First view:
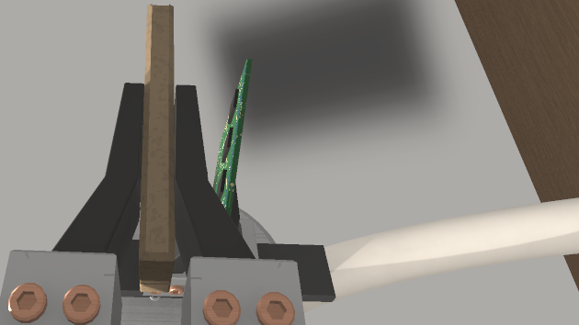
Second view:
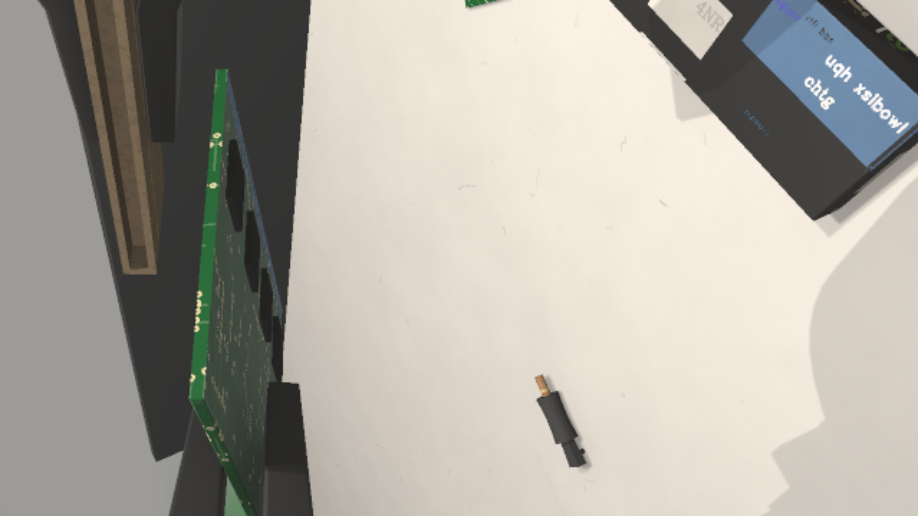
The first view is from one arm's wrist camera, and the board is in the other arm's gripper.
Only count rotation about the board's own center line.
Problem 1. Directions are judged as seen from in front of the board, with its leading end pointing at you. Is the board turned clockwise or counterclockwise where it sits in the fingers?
Clockwise
